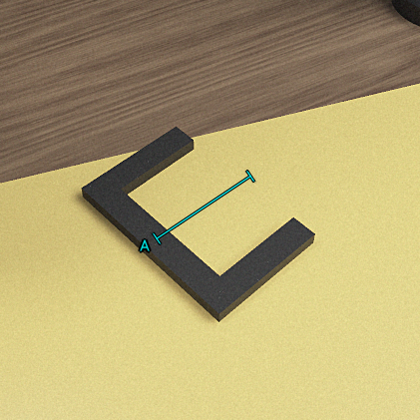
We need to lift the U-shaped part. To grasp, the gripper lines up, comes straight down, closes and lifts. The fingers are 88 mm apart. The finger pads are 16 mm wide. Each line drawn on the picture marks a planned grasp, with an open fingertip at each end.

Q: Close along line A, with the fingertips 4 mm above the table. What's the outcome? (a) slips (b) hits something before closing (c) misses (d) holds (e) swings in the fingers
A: b
